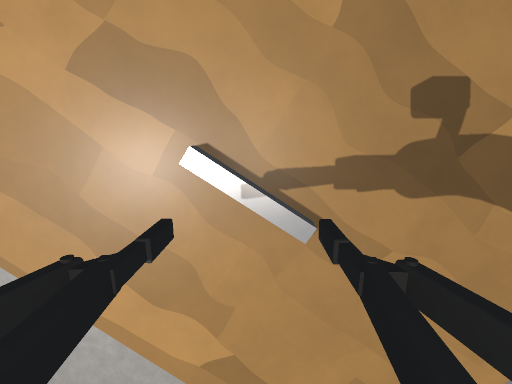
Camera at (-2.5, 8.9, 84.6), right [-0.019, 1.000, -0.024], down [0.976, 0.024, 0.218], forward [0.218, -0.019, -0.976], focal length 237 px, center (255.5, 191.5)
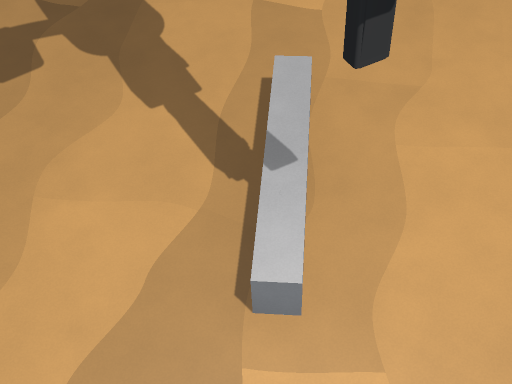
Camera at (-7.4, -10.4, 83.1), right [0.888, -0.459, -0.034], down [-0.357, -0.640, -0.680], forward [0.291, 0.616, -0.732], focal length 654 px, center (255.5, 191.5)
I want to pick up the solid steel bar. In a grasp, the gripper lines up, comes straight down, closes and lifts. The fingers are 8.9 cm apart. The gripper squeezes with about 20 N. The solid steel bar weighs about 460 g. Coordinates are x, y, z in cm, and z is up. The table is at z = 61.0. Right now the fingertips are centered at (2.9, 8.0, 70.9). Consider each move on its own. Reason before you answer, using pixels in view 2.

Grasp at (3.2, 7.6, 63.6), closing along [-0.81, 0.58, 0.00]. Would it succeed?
Open fingertips: (197, 137) and (401, 152)
Their height above the table: 2.6 cm
Way in: clear.
Between the pads: nothing. They close 0.4 cm short of it.
Answer: No.

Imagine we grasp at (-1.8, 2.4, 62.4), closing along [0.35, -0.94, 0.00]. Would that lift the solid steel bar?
Open fingertips: (170, 235) and (344, 366)
Their height above the table: 1.4 cm
Way in: clear.
The fingers overlap it by 0.8 cm from their tips.
They meet a corner or a slope.
That's too steep for friction to hold.
Answer: No

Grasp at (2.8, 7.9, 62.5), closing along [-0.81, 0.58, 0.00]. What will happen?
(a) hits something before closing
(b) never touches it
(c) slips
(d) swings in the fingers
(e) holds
Open fingertips: (189, 153) and (386, 169)
Their height above the table: 1.5 cm
Way in: clear.
The fingers overlap it by 0.7 cm from their tips.
Width at the pads: 1.9 cm
Once gripped, the pads press on it head-on.
Weight: about 460 g
Center of mass: (286, 167), 0.1 cm horizontally from the middle of where it's gripped
The pads can hold that.
Answer: e
